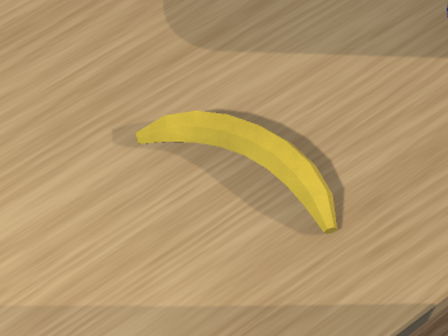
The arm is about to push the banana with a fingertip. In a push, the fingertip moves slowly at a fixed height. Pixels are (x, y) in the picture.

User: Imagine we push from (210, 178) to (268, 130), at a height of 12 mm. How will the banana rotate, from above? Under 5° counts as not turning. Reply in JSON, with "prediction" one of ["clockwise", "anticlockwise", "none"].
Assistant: {"prediction": "clockwise"}
